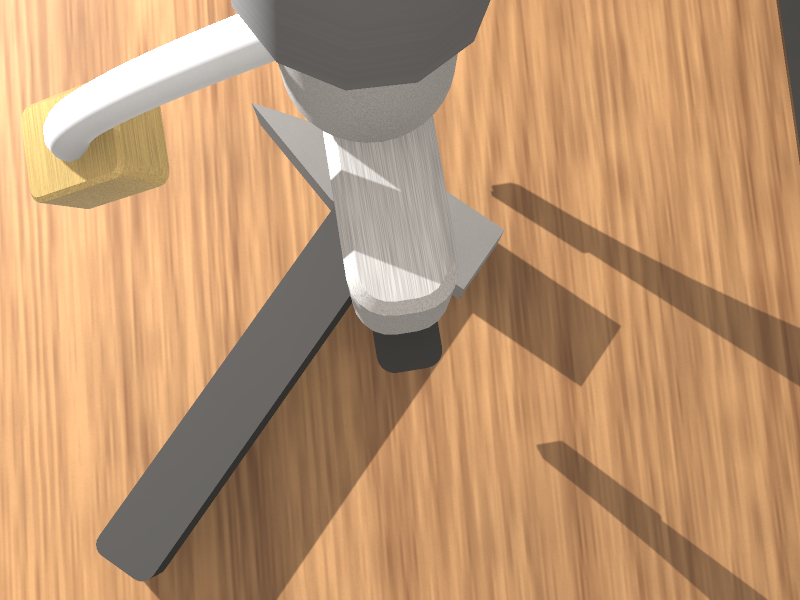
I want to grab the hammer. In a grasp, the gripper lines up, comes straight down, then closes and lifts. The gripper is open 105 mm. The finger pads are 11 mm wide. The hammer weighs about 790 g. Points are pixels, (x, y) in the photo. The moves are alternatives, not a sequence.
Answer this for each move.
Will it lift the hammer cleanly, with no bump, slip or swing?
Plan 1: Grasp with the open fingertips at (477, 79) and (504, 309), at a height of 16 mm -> No.
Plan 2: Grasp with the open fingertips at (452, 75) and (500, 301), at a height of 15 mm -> No.
